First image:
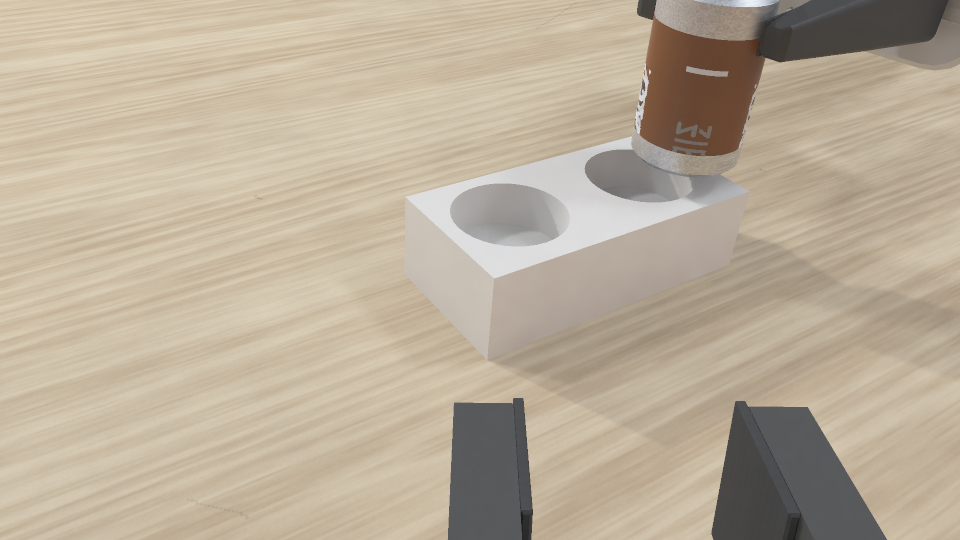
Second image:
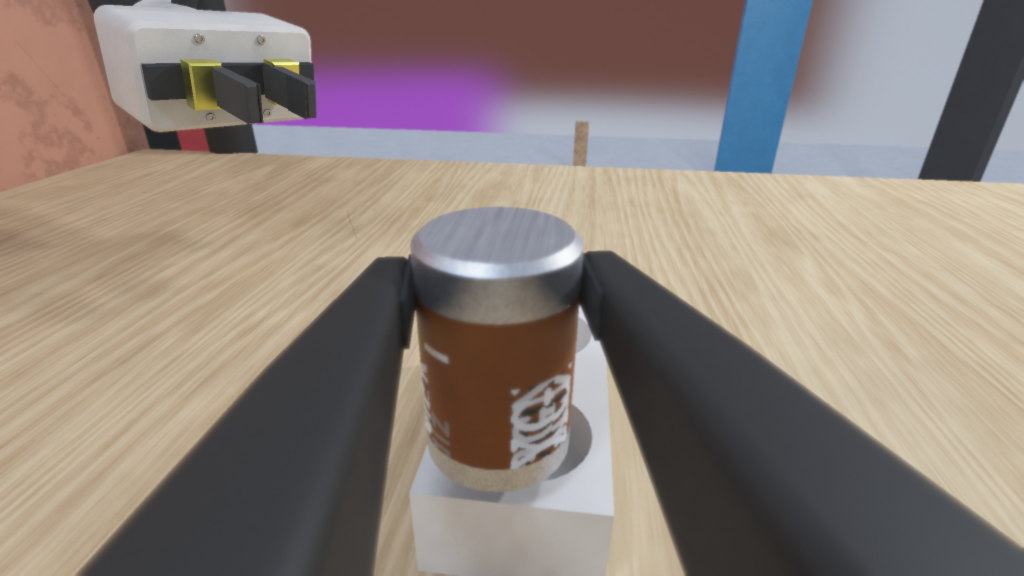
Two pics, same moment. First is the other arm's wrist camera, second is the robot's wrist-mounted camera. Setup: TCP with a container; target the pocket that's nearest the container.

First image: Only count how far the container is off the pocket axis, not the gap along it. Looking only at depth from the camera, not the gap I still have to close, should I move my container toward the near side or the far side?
Toward the near side.
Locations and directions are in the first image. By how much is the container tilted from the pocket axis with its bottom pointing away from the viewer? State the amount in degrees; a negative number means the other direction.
0
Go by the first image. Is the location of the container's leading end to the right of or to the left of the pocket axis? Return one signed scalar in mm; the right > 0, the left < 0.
14.1
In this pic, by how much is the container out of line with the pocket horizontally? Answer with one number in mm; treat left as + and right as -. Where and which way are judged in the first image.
-14.1 mm
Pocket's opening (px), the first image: (639, 174)
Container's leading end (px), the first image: (683, 154)
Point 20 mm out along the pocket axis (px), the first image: (648, 125)
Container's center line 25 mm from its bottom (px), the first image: (697, 90)
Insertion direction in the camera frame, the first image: [-0.06, 0.82, 0.58]
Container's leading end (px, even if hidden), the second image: (498, 441)
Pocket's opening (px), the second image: (526, 431)
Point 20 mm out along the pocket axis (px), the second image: (527, 378)
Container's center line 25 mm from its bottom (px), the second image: (498, 368)
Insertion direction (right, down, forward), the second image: [-0.01, 0.89, 0.46]
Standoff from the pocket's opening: 8.2 mm
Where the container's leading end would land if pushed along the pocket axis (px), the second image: (498, 462)
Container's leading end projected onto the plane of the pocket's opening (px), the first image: (678, 173)
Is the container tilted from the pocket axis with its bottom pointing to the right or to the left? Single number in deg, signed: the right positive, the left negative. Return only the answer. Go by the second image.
0
